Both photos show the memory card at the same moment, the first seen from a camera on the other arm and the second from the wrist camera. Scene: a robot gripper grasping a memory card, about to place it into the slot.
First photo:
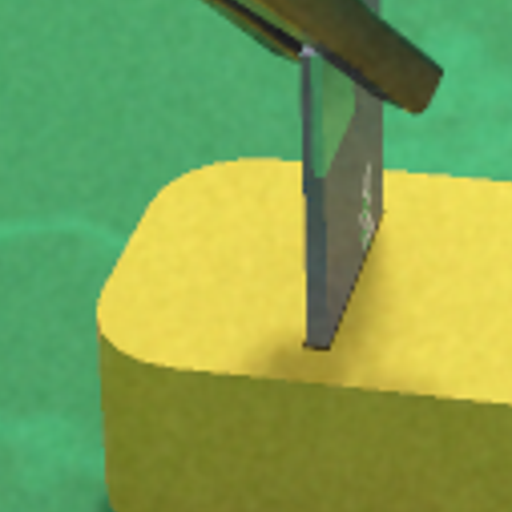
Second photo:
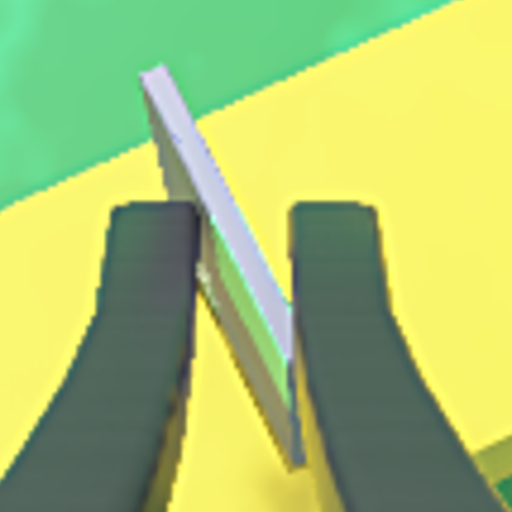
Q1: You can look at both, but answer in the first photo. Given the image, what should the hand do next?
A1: It's lined up and straight, so push it straight in.
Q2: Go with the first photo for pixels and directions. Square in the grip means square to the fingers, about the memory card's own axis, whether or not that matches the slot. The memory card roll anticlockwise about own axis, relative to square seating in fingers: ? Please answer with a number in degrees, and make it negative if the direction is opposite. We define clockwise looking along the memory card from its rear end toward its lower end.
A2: 26
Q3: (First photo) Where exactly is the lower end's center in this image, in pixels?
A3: (347, 275)
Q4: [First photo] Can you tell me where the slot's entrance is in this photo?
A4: (345, 276)
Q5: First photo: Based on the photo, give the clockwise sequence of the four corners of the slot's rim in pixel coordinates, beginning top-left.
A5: (359, 207), (385, 210), (329, 351), (301, 348)
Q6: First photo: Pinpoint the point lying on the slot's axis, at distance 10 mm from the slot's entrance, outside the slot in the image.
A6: (343, 190)
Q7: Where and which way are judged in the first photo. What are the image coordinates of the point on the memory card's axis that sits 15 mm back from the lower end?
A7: (344, 145)
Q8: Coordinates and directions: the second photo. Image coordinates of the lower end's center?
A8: (242, 337)
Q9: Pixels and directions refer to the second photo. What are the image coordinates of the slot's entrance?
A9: (239, 339)
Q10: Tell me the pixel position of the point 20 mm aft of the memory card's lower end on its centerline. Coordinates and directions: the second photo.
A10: (231, 263)
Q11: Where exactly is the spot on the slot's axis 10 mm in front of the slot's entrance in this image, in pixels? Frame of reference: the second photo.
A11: (234, 304)
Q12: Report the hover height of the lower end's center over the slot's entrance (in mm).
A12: 0.2
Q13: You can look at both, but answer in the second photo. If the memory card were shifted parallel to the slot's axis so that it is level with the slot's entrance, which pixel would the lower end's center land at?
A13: (242, 338)
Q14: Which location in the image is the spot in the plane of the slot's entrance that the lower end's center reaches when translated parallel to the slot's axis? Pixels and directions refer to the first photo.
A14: (347, 277)
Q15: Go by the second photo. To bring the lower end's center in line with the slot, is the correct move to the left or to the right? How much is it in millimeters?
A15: 0.2 mm left
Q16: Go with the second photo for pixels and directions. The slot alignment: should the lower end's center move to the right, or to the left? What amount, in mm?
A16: 0.2 mm left
